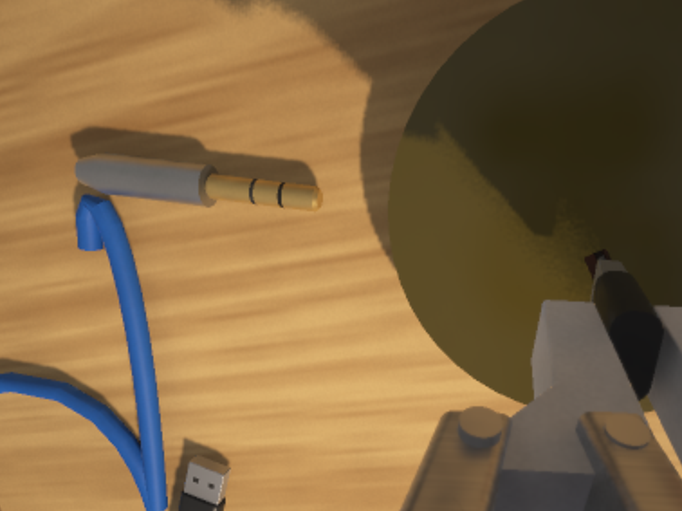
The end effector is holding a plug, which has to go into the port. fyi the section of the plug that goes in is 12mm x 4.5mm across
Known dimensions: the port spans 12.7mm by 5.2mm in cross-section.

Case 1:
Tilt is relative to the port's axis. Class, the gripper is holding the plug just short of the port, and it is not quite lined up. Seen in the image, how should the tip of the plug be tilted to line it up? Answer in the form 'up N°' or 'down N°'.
down 2°

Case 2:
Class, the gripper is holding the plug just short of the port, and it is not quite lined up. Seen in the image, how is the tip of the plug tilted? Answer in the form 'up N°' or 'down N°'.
up 2°

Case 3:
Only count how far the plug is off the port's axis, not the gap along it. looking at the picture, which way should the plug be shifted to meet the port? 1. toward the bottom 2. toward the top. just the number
1

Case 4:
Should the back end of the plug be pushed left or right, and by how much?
Right, 2°

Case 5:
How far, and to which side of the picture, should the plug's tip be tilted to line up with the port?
2° to the left

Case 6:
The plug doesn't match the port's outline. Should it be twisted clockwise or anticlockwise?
anticlockwise

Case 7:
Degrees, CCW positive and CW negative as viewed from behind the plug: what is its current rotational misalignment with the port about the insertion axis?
-31°

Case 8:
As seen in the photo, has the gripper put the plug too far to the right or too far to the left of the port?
It has put it too far to the left.
